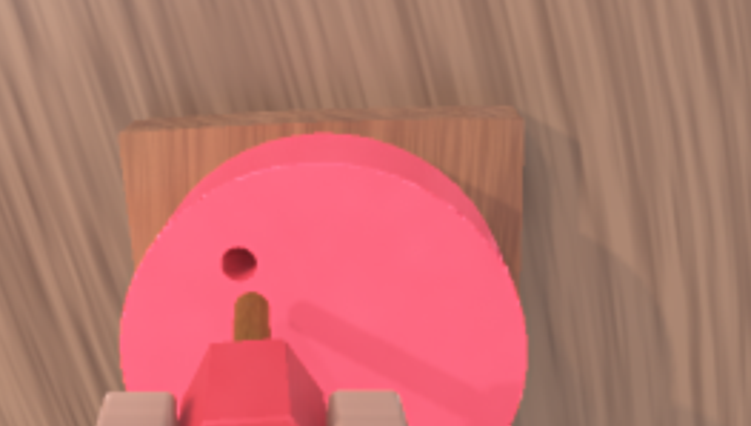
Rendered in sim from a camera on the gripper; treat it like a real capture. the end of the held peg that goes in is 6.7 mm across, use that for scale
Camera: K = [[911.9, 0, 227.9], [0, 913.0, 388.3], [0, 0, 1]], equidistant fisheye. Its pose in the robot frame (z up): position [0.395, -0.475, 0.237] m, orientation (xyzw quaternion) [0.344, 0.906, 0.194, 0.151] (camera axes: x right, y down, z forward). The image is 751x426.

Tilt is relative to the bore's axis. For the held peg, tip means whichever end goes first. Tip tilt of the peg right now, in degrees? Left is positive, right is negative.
+6.7°
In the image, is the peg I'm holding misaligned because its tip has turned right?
No
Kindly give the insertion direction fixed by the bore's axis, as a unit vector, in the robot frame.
[0.00, 0.00, -1.00]
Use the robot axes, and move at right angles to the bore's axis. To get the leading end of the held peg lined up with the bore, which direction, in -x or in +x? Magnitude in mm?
1.2 mm -x
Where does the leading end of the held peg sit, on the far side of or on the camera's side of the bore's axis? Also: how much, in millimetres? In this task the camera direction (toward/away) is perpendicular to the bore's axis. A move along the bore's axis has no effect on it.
4.2 mm to the far side
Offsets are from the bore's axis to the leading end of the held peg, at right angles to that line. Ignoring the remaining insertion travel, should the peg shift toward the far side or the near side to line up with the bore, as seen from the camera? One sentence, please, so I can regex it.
It should shift toward the near side.
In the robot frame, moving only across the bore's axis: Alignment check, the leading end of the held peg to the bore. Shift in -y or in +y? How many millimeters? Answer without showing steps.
6.5 mm -y
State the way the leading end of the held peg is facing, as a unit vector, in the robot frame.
[0.08, -0.09, -0.99]
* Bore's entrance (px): [238, 264]
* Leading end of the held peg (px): [251, 308]
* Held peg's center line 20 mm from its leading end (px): [251, 354]
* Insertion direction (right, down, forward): [0.14, -0.46, 0.88]
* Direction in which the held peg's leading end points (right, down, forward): [0.02, -0.47, 0.88]
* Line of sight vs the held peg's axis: 22.7 degrees
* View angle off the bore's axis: 20.9 degrees
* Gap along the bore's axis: 8.7 mm
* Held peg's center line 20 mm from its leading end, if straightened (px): [237, 352]
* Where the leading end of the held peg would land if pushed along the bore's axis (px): [256, 291]
